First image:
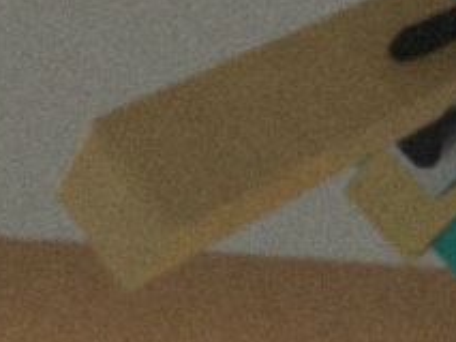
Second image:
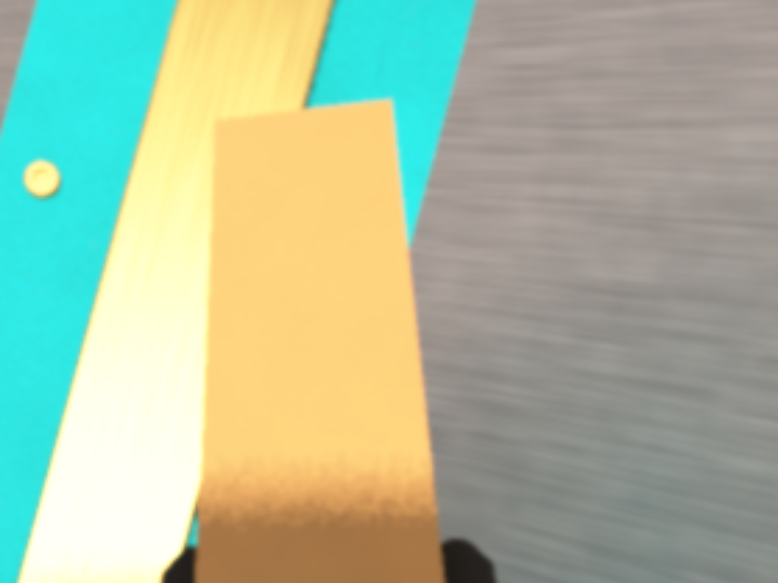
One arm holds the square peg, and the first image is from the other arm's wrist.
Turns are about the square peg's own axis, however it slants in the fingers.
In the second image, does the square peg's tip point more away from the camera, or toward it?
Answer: Away

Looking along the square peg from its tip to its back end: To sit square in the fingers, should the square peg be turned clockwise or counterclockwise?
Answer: Counterclockwise

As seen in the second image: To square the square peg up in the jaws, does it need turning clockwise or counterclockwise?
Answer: Clockwise

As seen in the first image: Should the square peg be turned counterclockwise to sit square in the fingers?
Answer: Yes

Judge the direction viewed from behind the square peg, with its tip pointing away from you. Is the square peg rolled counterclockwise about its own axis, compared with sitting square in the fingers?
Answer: Yes
